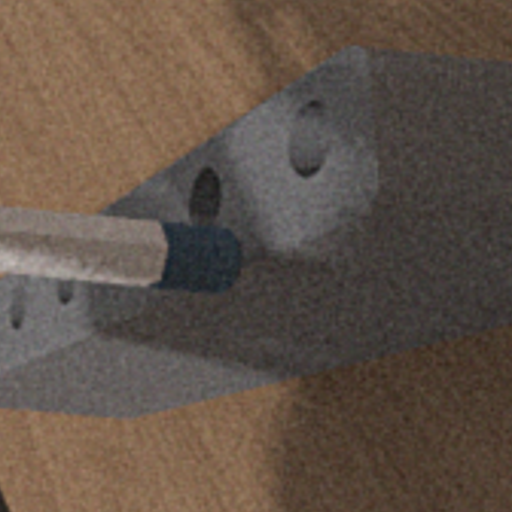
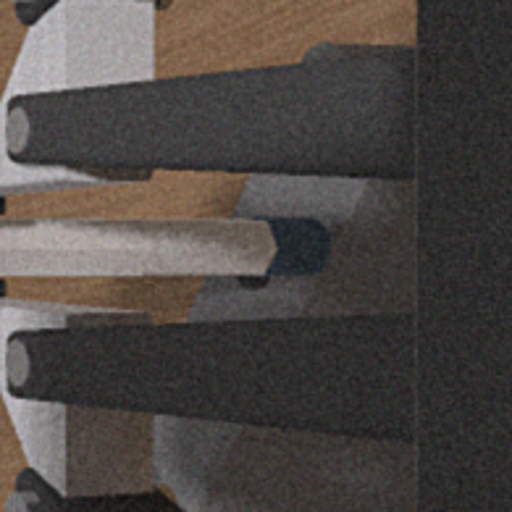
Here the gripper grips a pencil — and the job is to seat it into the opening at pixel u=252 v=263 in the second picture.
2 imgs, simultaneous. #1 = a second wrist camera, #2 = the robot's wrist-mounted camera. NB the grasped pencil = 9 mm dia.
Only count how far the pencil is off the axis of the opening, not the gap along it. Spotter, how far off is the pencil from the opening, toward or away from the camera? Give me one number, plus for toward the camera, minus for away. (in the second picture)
+17 mm

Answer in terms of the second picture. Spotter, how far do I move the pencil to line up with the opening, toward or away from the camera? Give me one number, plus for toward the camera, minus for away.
-17 mm

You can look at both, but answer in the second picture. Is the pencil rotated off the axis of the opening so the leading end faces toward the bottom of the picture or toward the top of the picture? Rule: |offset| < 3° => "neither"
neither

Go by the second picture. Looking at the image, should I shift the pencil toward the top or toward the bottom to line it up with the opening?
Shift it toward the bottom of the image.

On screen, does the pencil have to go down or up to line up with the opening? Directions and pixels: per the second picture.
Down
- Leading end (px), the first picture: (228, 261)
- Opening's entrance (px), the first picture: (204, 199)
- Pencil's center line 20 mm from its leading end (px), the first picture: (82, 247)
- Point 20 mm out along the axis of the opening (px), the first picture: (69, 186)
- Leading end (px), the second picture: (313, 246)
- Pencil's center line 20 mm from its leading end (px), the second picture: (200, 246)
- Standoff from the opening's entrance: 0.003 m
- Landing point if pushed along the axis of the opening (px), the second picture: (330, 246)
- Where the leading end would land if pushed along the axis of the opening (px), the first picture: (251, 263)
